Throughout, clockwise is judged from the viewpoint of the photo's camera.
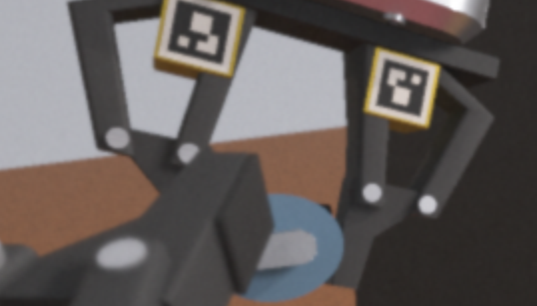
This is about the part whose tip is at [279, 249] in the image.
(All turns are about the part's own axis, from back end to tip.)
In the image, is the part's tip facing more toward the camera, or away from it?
Toward
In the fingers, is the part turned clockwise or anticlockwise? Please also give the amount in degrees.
Anticlockwise, 17°
